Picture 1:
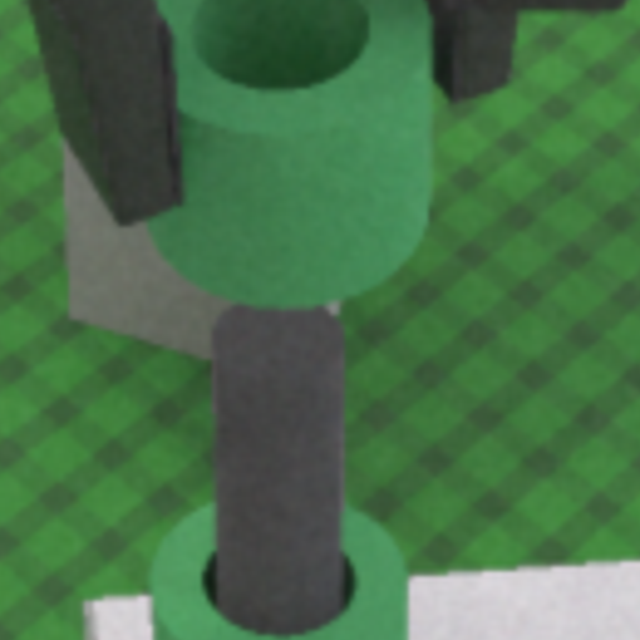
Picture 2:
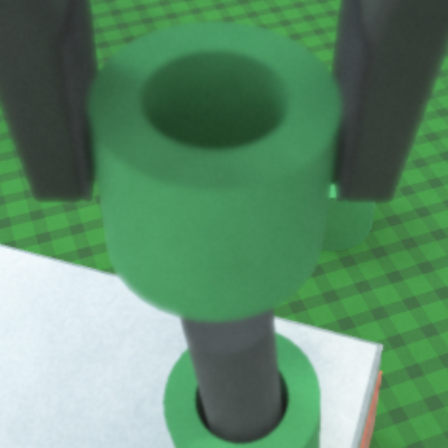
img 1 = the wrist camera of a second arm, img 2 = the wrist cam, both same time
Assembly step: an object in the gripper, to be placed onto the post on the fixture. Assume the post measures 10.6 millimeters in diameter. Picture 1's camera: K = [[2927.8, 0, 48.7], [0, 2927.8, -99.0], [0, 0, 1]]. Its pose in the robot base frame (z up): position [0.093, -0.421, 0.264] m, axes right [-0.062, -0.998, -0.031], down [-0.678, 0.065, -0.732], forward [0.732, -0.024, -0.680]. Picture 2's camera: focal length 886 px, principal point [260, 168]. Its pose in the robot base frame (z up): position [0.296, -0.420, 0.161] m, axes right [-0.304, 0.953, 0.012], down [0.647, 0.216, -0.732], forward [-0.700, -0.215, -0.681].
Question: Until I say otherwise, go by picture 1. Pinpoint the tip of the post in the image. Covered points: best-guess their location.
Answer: [278, 336]
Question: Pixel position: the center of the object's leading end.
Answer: [286, 204]
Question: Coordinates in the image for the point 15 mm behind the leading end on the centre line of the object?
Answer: [281, 61]
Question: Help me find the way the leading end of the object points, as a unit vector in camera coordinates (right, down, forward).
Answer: [0.08, 0.76, 0.65]
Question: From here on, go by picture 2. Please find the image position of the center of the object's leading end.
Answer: [215, 233]
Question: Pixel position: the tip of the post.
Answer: [226, 310]
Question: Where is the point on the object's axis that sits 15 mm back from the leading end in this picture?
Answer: [215, 125]
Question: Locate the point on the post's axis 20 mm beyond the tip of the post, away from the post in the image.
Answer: [209, 213]
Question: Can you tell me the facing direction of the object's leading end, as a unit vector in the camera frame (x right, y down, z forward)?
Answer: [-0.04, 0.69, 0.72]
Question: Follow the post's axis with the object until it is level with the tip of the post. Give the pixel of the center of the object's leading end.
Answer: [226, 298]
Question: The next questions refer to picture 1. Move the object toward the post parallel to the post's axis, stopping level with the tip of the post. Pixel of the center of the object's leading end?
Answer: [286, 347]
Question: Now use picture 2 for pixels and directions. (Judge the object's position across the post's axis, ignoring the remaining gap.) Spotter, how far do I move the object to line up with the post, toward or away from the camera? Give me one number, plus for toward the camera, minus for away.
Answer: +1 mm
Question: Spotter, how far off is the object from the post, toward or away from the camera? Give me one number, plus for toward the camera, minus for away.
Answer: -1 mm
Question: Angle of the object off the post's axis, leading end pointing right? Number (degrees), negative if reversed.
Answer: -6.4
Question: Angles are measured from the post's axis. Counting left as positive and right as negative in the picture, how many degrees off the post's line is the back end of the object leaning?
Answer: -6.4°
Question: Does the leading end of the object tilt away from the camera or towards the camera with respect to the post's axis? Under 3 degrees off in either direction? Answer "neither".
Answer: Towards
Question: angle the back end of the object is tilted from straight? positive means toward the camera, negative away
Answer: -6.8°
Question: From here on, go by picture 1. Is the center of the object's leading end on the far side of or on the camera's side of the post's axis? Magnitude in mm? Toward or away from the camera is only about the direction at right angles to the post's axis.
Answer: Camera's side, 1 mm
